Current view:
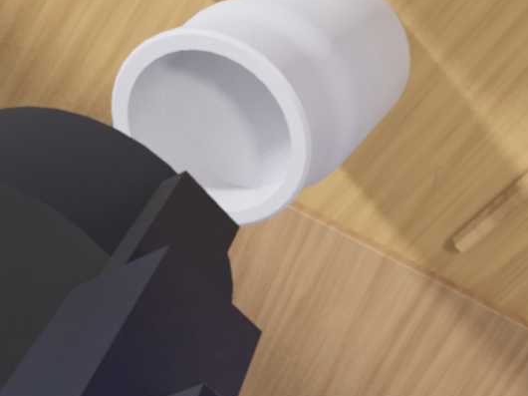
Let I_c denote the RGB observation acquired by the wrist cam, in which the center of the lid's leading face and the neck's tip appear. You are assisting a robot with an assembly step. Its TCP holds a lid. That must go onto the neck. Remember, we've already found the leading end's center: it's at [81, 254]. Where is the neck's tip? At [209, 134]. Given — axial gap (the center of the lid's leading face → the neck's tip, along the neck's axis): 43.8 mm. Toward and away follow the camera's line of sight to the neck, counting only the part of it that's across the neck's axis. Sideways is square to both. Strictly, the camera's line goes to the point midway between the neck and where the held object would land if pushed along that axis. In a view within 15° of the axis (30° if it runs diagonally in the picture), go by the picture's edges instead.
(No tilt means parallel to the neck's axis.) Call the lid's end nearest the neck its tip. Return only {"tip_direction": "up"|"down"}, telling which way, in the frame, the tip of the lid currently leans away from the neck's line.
{"tip_direction": "up"}

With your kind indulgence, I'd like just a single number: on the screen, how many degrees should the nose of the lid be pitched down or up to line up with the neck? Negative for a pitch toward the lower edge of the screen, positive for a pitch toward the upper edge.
-2°
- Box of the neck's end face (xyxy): [113, 34, 305, 224]
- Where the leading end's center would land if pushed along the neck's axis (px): [216, 158]
